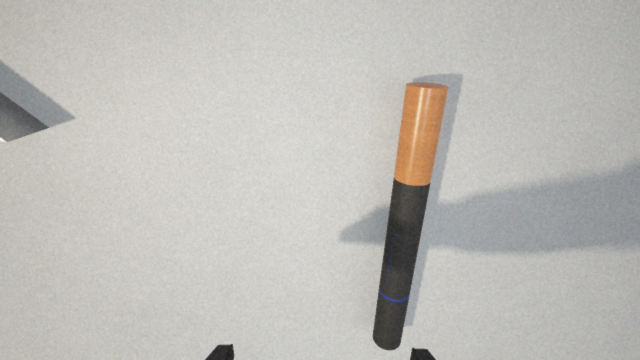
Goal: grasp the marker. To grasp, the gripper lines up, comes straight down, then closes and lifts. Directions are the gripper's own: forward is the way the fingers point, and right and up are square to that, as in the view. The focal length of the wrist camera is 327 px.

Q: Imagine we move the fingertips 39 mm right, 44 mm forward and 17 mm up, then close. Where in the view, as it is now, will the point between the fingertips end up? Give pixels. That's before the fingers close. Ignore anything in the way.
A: (408, 241)

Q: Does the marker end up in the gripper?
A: No.

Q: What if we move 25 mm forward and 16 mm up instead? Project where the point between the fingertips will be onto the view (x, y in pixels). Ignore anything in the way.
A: (323, 270)

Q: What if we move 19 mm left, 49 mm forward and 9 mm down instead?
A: (285, 277)
